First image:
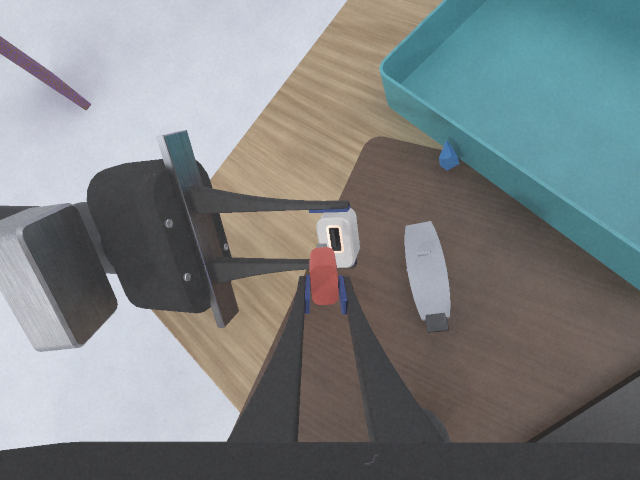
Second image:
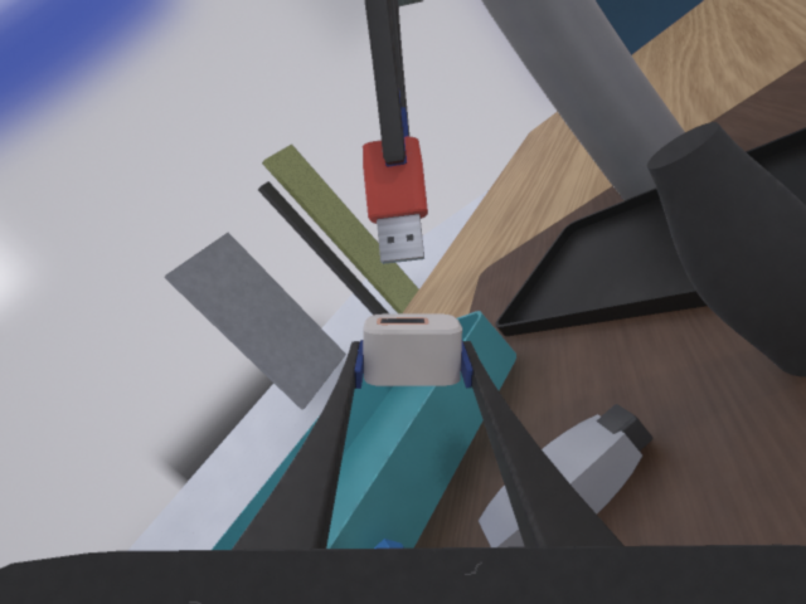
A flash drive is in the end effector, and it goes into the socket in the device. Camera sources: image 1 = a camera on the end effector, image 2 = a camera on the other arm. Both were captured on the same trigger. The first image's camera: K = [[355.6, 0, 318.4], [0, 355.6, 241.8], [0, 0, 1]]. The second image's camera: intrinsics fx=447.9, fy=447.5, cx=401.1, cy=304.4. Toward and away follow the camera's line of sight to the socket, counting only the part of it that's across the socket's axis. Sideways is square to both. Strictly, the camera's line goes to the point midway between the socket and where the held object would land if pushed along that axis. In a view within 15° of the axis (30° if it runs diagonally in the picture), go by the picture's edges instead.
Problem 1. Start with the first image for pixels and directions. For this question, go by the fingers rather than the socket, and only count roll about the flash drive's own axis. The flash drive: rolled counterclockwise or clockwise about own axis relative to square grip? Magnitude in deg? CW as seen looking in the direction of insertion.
Counterclockwise, 5°
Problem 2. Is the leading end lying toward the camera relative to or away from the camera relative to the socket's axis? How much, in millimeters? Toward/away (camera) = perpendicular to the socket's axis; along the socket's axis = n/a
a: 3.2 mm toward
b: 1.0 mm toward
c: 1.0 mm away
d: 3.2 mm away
c
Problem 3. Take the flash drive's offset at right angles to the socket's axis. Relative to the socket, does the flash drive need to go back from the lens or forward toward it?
Forward toward the lens, 1.0 mm.
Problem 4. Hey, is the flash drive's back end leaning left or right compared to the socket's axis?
Right
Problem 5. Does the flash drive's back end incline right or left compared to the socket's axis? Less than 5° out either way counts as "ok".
Right
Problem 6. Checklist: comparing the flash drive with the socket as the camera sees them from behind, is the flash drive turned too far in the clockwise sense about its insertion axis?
Yes
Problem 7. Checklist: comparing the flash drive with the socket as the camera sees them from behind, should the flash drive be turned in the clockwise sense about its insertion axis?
No
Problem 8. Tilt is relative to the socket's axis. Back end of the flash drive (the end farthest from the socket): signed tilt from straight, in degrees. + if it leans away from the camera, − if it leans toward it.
-15°
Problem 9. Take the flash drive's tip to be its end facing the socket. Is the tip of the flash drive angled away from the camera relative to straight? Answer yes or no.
yes
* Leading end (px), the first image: (322, 255)
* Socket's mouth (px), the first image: (335, 239)
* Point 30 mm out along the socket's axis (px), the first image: (319, 268)
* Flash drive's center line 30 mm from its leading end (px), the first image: (324, 283)
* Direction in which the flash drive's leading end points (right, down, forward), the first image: [-0.01, -0.30, 0.95]
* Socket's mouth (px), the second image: (402, 321)
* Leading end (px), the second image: (403, 260)
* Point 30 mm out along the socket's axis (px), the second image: (402, 215)
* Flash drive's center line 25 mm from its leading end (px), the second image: (393, 171)
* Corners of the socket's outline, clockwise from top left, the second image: (381, 318), (424, 318), (425, 323), (380, 323)
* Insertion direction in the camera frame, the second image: [0.00, 0.97, 0.25]
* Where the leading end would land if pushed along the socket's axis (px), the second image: (403, 322)
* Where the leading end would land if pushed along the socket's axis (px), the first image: (331, 239)
